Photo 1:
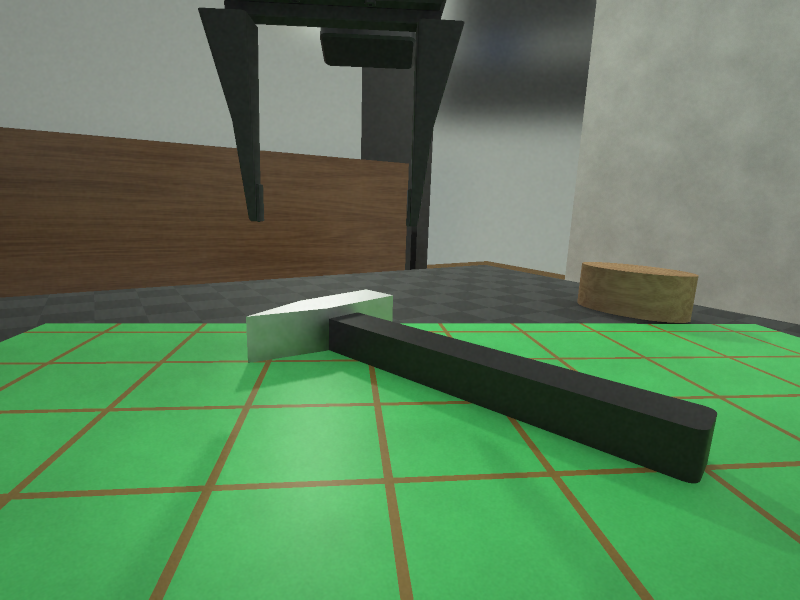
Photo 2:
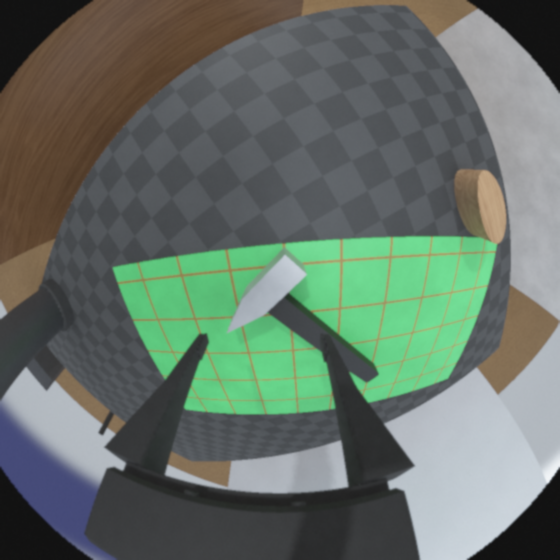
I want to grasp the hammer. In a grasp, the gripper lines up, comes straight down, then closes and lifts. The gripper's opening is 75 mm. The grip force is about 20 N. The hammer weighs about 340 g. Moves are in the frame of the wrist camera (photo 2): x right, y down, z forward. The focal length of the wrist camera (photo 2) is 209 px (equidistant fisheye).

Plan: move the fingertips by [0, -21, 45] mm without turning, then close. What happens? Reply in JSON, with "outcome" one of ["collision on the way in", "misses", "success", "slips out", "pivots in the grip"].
{"outcome": "success"}

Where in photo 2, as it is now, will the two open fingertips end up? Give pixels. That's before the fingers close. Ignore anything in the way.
[224, 300] and [310, 300]

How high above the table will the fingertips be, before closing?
17 mm

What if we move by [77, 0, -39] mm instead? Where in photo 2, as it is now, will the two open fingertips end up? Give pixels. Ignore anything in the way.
[338, 360] and [450, 343]

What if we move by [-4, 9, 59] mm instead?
[224, 330] and [303, 330]
